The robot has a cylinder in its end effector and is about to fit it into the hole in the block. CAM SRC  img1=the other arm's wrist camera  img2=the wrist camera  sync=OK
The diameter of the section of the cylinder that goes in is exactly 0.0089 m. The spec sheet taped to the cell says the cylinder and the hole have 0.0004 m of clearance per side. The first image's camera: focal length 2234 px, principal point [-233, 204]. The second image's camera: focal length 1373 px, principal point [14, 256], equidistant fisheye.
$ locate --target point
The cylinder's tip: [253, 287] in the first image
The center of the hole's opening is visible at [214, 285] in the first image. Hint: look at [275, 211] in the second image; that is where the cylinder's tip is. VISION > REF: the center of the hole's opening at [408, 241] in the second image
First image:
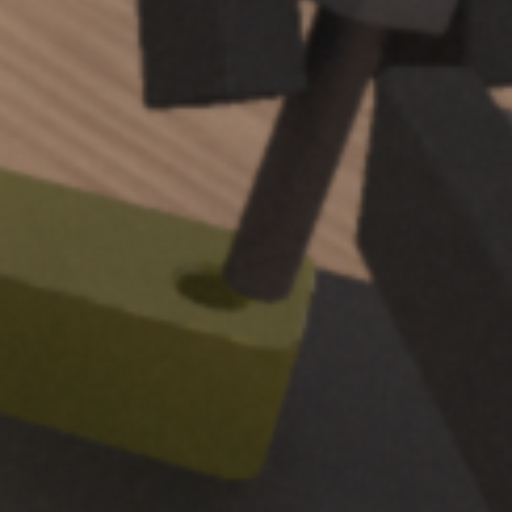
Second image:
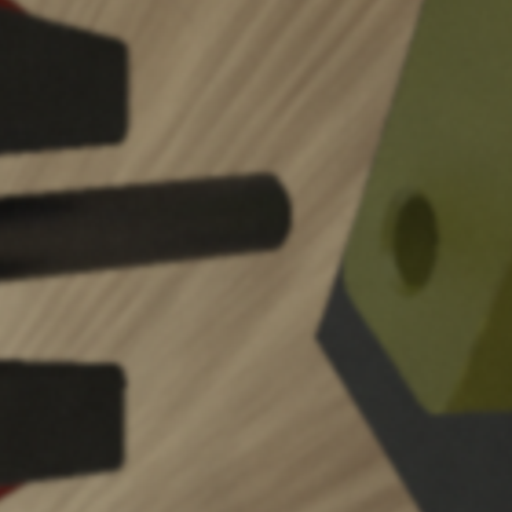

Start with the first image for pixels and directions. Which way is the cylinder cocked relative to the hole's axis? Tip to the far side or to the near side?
near side
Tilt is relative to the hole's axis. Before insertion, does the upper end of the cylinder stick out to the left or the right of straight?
right
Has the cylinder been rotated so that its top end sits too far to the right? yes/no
yes
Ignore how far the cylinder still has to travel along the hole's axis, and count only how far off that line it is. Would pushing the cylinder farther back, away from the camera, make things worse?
No
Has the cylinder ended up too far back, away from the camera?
No
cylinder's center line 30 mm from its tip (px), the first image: [333, 68]
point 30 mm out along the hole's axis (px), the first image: [270, 86]
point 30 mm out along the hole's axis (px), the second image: [136, 232]
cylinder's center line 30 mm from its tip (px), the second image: [17, 237]
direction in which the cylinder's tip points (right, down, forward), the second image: [0.94, -0.10, 0.33]
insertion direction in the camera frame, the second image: [0.97, 0.02, 0.26]
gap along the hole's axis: 9.0 mm
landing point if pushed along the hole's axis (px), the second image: [346, 213]
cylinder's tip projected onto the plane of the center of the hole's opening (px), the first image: [236, 346]
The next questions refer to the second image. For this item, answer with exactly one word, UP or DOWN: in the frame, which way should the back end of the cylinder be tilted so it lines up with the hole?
UP
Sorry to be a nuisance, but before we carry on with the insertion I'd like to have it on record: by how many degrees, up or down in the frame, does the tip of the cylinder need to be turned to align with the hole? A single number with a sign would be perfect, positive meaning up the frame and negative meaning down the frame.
-7°
